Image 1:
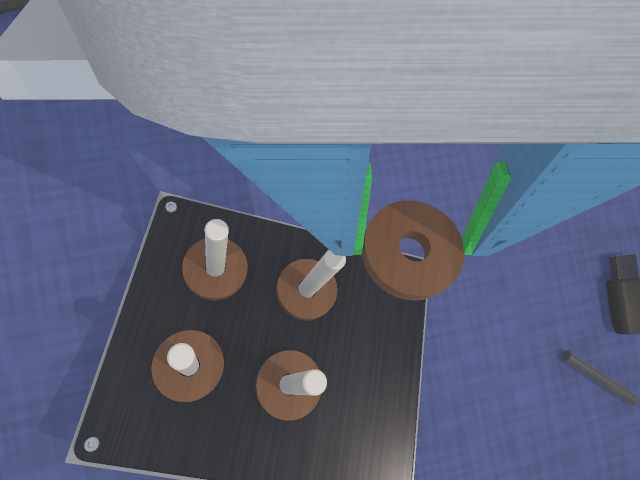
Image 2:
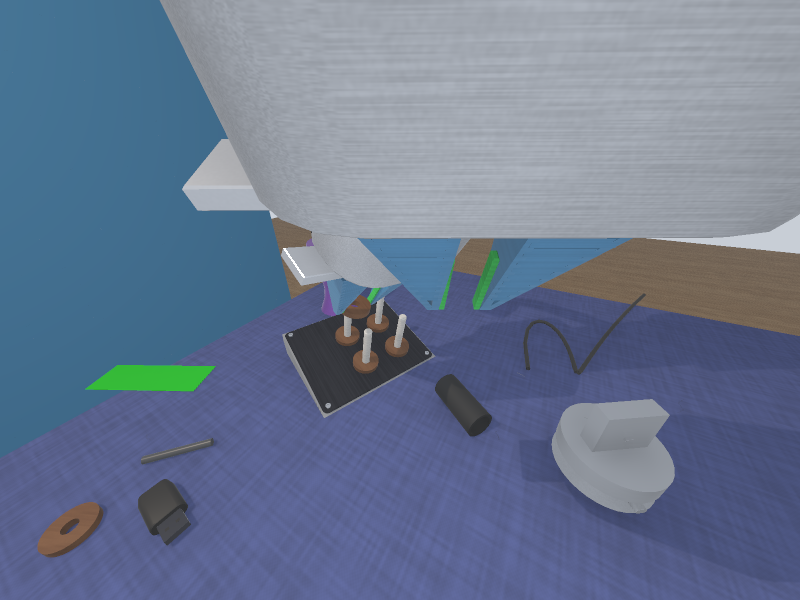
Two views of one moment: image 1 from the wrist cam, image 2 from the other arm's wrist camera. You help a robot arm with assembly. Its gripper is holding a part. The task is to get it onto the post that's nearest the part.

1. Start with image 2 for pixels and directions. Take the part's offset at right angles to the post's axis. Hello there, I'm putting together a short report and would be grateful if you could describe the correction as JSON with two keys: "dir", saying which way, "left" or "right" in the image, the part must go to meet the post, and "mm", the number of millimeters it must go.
{"dir": "right", "mm": 12.7}
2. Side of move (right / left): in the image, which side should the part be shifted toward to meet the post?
Right
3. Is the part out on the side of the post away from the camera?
No
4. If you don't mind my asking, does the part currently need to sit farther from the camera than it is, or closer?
farther
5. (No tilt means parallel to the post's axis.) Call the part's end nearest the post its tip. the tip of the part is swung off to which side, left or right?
left
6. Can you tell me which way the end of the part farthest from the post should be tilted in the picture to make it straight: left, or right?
Left
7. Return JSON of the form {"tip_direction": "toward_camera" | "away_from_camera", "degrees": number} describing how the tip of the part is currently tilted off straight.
{"tip_direction": "toward_camera", "degrees": 4}
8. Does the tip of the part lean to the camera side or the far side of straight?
It leans to the camera side, by 4°.
